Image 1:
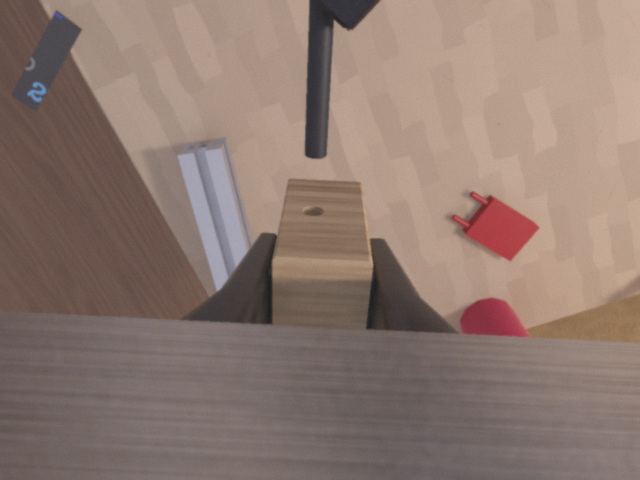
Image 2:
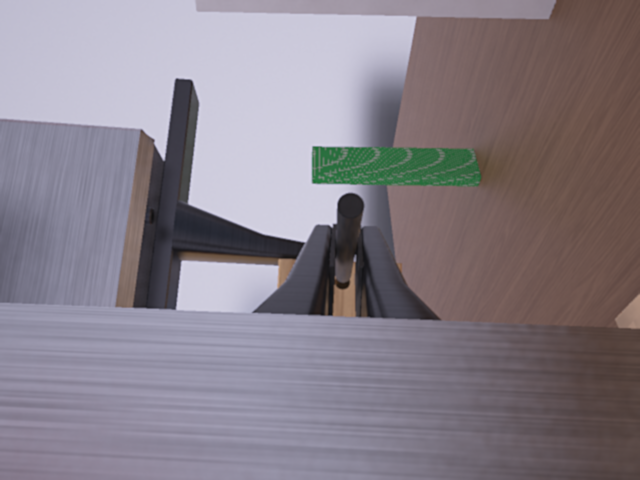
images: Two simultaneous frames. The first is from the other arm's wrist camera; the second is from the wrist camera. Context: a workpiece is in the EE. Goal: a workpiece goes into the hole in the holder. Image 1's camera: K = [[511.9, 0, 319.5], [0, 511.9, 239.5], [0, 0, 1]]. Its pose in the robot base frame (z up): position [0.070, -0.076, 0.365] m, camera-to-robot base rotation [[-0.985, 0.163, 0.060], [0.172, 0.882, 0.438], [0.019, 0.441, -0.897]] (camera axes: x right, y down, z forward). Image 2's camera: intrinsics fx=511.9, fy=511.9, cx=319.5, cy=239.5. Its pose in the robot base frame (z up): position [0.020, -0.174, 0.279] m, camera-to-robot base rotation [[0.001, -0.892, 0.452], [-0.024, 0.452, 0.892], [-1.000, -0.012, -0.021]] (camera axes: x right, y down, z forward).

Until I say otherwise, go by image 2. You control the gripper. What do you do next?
It's lined up and straight, so slide it straight in.
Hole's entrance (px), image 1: (313, 211)
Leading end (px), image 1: (315, 155)
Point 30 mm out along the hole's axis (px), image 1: (319, 56)
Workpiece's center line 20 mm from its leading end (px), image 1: (320, 45)
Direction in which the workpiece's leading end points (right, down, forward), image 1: [-0.05, 0.87, 0.48]
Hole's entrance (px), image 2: (342, 282)
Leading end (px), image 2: (343, 274)
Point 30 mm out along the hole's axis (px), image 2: (344, 260)
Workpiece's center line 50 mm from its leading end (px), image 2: (348, 221)
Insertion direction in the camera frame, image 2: [0.03, 0.25, 0.97]
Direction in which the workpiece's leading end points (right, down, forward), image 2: [0.02, 0.25, 0.97]
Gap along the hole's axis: 0.0118 m
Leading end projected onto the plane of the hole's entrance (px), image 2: (342, 282)
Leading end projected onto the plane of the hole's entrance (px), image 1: (313, 211)
